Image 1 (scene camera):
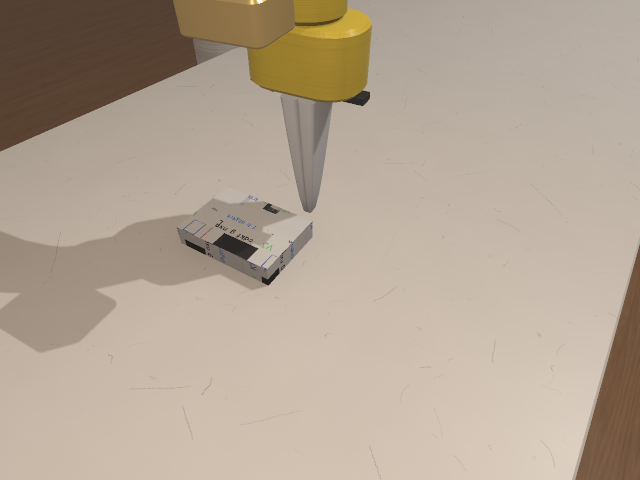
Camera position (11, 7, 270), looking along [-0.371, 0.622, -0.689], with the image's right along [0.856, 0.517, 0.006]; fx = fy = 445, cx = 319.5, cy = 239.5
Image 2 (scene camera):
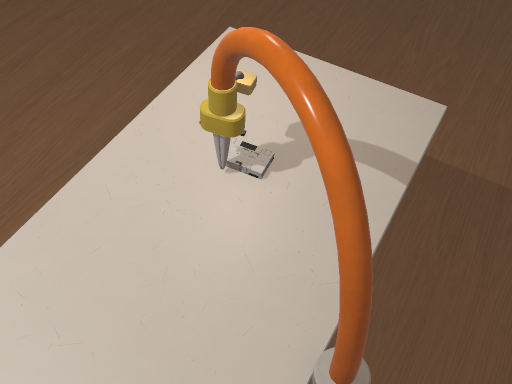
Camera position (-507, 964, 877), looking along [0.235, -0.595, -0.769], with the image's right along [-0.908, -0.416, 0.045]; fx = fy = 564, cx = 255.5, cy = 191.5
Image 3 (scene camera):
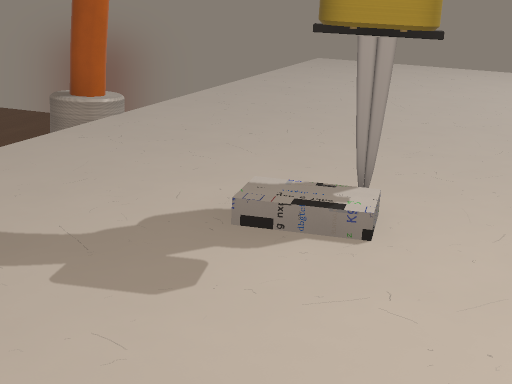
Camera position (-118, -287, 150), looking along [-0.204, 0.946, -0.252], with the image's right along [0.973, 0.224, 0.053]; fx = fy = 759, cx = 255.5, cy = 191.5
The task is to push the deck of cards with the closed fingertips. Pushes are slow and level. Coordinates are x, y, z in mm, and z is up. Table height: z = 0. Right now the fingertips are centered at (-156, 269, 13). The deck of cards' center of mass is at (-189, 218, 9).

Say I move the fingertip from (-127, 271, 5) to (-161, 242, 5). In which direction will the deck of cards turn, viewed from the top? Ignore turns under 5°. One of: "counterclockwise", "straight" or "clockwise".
clockwise
